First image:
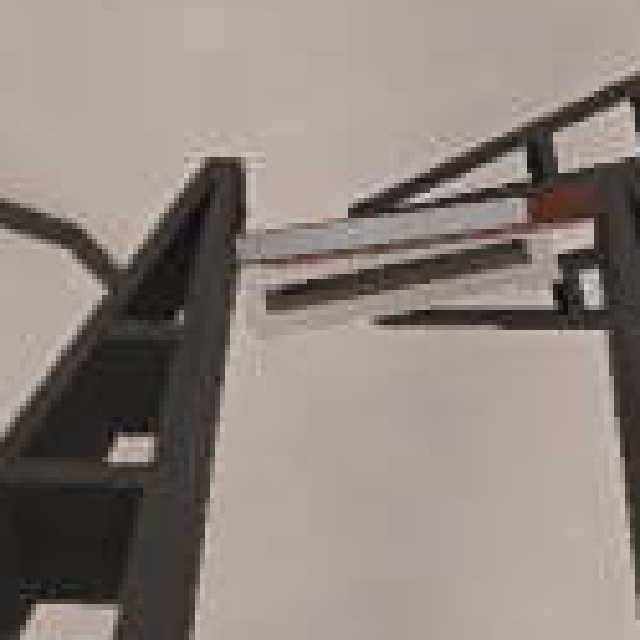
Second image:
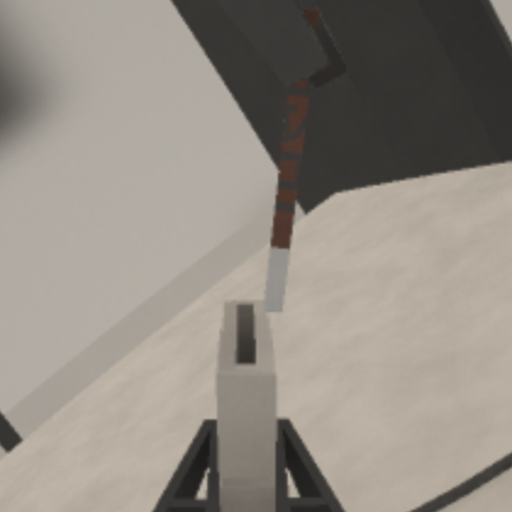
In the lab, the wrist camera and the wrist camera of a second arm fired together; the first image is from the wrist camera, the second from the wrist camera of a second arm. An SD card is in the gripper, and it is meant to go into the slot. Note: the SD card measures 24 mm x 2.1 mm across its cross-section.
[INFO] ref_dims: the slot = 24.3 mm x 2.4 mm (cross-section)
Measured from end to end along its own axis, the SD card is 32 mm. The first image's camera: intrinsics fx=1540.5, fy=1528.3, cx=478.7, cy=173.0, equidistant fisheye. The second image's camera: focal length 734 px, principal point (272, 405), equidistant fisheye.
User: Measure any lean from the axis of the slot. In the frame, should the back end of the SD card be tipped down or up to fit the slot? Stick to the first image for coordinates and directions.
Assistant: down
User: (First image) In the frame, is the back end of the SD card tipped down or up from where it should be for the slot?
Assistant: up
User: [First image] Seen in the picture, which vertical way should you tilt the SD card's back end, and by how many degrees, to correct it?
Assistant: Down, 6°
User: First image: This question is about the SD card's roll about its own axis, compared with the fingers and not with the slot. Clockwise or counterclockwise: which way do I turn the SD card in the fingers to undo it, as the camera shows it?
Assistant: clockwise
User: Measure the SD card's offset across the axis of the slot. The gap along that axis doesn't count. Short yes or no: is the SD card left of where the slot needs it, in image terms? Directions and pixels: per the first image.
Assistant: No
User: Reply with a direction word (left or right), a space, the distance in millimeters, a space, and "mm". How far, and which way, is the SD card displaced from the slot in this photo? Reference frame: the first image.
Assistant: right 2.7 mm
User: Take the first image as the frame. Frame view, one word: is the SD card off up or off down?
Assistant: up
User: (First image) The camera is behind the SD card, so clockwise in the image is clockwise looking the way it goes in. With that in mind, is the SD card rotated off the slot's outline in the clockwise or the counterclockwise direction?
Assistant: It's rotated off in the clockwise direction.
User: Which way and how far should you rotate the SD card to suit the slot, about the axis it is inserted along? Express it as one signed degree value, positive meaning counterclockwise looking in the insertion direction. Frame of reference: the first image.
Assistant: +3°
